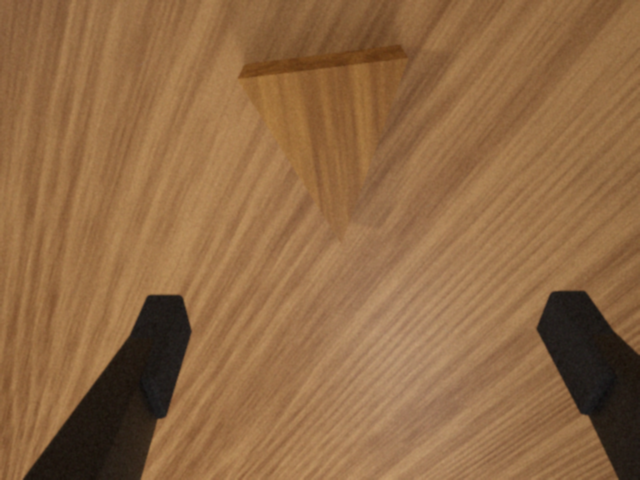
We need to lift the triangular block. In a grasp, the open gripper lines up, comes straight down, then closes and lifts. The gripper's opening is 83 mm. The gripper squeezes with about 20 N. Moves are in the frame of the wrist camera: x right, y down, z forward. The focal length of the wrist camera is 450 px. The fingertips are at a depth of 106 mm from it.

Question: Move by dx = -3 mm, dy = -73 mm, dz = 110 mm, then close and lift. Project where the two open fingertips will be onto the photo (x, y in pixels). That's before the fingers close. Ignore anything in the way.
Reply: [249, 124] and [423, 122]

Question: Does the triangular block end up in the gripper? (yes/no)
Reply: yes
